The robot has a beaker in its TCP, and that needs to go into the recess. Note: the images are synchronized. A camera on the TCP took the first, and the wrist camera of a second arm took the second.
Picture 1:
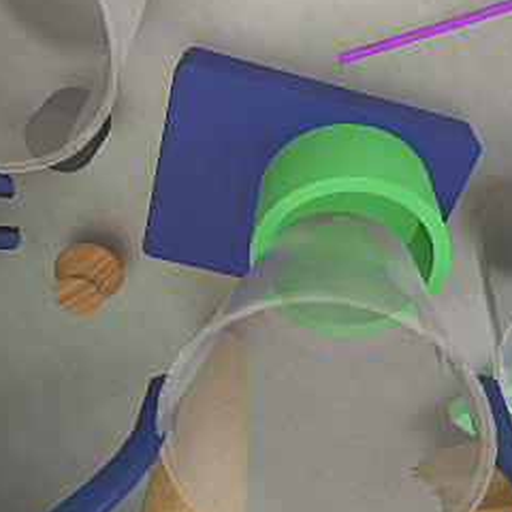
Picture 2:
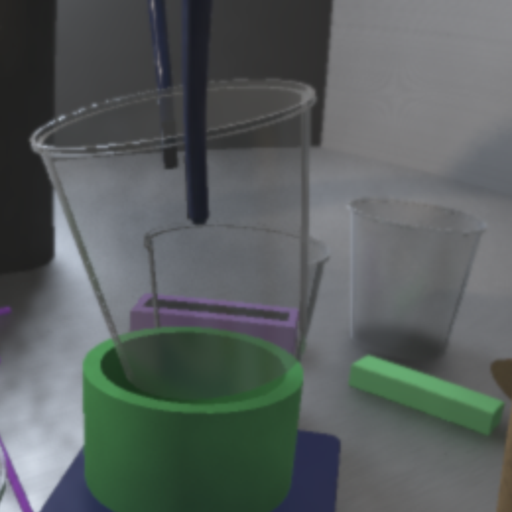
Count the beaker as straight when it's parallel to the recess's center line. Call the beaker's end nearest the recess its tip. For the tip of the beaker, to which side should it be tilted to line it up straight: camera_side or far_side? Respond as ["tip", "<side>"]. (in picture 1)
["tip", "camera_side"]
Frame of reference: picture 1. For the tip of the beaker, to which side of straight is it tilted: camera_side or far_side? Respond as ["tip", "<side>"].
["tip", "far_side"]
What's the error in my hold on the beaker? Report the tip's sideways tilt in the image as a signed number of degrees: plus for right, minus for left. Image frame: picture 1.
4°
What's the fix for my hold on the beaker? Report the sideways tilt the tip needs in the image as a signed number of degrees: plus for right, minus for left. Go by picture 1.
-4°
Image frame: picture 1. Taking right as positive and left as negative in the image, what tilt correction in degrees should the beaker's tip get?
-4°
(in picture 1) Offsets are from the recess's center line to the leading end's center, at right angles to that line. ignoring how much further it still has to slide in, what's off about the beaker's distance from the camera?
it's too far
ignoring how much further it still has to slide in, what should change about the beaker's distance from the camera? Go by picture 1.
make it closer
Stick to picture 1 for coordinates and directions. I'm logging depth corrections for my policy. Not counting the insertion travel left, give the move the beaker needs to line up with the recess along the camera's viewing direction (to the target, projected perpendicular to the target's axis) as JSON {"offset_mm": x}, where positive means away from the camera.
{"offset_mm": -5.1}
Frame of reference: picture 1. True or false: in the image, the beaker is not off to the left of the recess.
False
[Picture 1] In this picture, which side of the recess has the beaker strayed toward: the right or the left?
It has strayed toward the left.
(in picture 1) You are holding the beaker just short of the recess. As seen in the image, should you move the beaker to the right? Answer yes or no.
Yes
